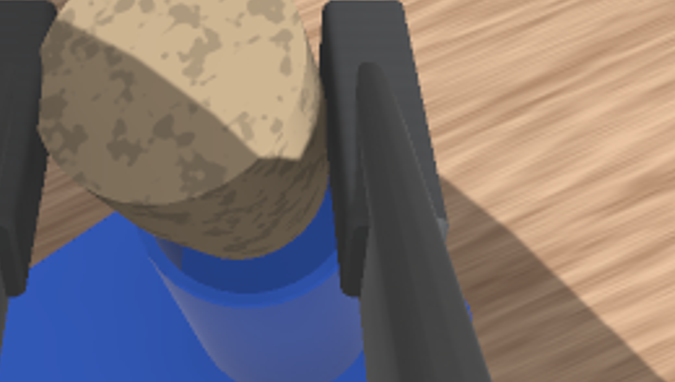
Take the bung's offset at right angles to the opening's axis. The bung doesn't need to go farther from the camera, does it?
Yes, it does.
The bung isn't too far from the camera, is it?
No, it isn't.
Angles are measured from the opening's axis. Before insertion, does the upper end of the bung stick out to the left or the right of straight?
left
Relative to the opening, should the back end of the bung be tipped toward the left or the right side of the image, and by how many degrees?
Toward the right side, 8 degrees
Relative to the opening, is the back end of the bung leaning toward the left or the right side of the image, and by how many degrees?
Toward the left side, 8 degrees
